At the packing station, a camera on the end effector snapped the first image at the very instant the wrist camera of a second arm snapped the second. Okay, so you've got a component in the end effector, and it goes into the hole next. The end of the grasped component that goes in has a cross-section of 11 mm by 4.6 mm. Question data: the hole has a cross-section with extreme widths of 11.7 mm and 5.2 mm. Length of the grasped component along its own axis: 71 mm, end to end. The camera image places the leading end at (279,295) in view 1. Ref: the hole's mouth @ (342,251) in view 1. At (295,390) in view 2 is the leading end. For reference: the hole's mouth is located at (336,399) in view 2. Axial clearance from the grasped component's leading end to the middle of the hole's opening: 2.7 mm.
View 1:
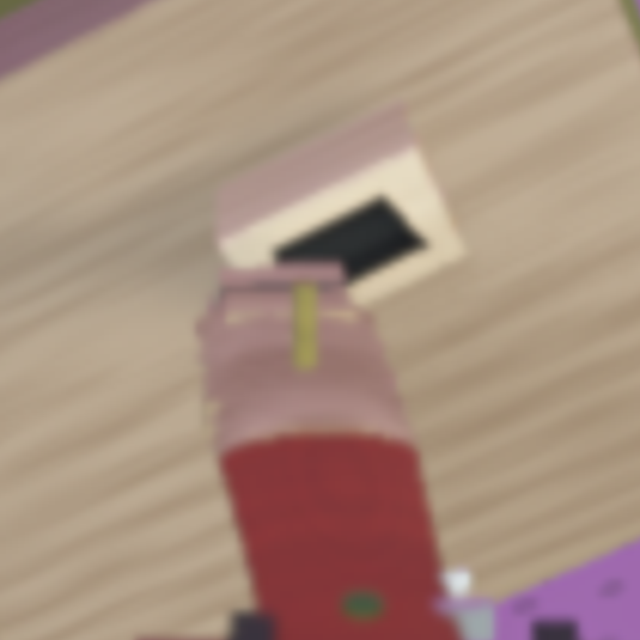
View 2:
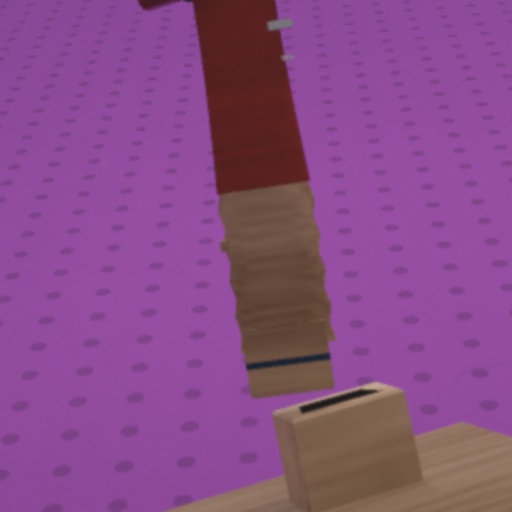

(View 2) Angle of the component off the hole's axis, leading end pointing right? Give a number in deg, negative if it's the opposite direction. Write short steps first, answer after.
Leading end at (295,390)
50 mm back along its center line: (234,6)
If it were straight, that would be at (214,10)
The difference has a component of 21.1 px right
At about 7.8 px/mm, that's 21.1 / 7.8 = 2.7 mm
Its back end leans asin(2.7 / 50) = 3° that way, so its leading end points left
Final answer: -3

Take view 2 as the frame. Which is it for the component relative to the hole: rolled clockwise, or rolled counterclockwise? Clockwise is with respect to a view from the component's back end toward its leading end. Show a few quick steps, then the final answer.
Across its leading end, its midline runs from (257,395) to (334,385)
Matched to the hole, that would run from (258,398) to (331,381)
So it's rolled about 27° clockwise
Final answer: clockwise

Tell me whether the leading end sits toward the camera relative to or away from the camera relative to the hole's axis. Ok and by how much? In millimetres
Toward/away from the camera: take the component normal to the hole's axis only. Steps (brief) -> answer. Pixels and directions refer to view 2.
View 2: leading end at (295,390), hole at (336,399)
View 1: leading end at (279,295), hole at (342,251)
Let g be the gap along the axis, d the offset away from view 2's camera, and s the offset to the right in view 2
s ≈ -5.0 mm
In view 2 it looks 2.3 mm out along the axis: 0.98 g + 0.19 d = 2.3
In view 1 it looks 2.2 mm out along the axis: 0.34 g - 0.94 d + 0.02 s = 2.2
Solving: g = 2.6 mm, d = -1.5 mm
Final answer: toward, 1.5 mm

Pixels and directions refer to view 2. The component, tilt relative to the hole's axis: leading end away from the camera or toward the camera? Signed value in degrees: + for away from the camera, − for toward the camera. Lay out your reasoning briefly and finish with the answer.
If it were straight, the component would be seen about 80° from end-on
It's seen about 78° from end-on
Its back end leans 80 - 78 = 2° toward the camera, so its leading end points away from the camera
Final answer: +2

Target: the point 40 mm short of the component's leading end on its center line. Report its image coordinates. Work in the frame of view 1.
(344,564)

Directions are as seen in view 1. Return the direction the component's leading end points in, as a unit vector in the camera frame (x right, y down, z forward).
[-0.10, -0.52, 0.85]

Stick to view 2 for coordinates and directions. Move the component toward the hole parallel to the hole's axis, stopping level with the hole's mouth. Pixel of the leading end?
(299,410)

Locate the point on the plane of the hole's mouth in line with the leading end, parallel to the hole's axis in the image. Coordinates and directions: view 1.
(277,282)

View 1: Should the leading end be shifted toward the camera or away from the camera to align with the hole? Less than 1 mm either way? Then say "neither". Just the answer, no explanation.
toward

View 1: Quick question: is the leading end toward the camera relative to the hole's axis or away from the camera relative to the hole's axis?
away
